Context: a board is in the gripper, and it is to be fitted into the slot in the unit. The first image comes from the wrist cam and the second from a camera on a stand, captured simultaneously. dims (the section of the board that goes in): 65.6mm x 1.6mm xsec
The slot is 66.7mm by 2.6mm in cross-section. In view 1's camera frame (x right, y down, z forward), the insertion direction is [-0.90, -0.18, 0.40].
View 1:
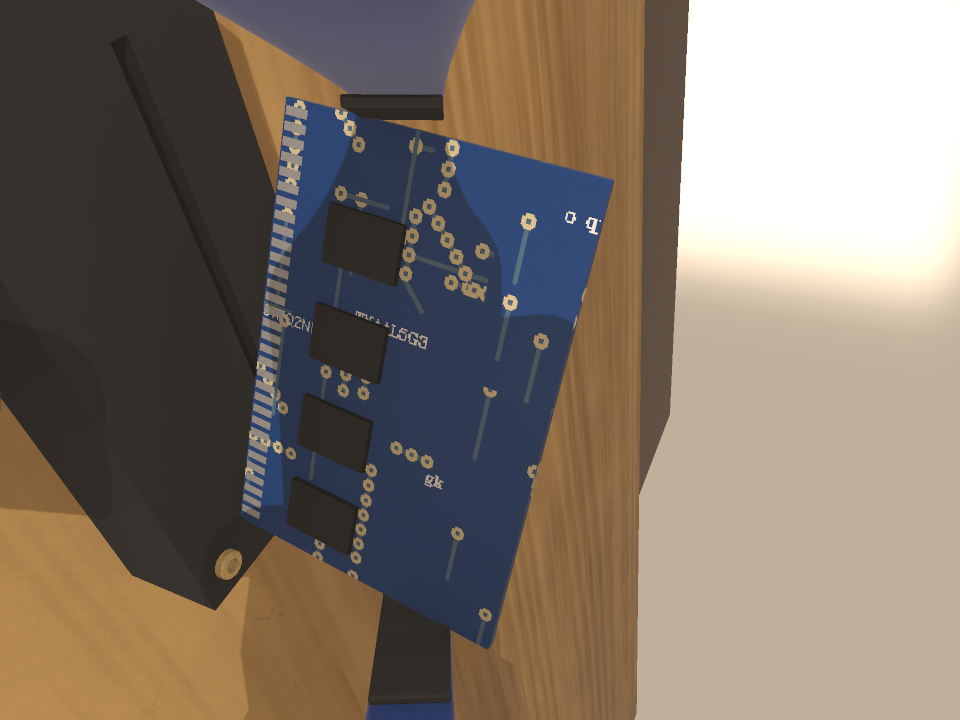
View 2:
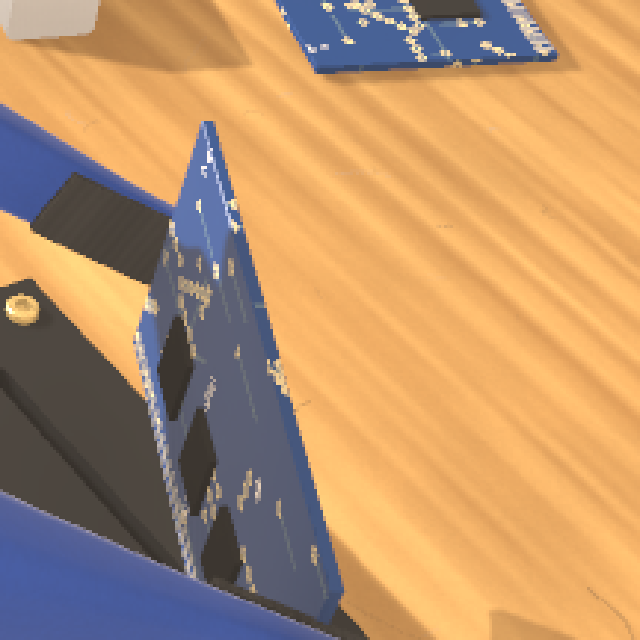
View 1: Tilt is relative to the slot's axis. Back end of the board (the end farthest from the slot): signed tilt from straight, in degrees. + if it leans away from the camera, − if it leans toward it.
2°

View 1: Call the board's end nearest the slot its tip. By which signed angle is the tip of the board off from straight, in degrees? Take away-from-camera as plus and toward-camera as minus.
-2°

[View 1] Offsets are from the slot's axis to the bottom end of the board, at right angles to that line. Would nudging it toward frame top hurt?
No

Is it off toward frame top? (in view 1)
No

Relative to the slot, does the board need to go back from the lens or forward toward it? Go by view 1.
Forward toward the lens, 5 mm.

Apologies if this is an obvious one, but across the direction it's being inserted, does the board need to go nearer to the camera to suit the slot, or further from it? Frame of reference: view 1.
nearer

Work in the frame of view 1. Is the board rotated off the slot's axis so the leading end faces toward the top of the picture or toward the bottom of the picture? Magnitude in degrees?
up, 8°

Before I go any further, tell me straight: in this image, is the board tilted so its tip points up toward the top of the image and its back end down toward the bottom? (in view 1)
Yes

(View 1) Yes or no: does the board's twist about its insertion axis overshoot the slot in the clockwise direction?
Yes

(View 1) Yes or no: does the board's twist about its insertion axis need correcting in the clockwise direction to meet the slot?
No

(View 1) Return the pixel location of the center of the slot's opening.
(219, 277)

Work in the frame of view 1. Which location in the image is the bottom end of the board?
(263, 326)

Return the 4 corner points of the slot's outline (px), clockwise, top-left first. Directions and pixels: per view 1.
(111, 44), (128, 37), (291, 432), (282, 442)

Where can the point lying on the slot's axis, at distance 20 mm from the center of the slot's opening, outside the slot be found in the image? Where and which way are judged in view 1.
(333, 299)

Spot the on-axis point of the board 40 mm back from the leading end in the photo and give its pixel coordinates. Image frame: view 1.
(501, 423)

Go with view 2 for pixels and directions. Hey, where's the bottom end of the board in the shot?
(187, 552)

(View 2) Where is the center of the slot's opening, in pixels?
(143, 536)

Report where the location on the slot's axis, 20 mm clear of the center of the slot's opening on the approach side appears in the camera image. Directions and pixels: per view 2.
(170, 430)

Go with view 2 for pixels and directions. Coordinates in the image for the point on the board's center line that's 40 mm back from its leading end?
(256, 367)

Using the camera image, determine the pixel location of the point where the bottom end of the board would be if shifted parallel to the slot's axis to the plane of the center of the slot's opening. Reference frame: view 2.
(180, 578)

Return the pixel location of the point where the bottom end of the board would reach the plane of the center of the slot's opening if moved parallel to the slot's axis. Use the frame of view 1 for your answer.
(237, 320)

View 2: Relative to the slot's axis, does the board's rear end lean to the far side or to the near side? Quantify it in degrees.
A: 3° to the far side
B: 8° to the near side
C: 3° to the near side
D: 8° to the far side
B

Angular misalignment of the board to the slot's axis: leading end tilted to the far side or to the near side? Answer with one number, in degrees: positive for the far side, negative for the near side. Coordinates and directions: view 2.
8
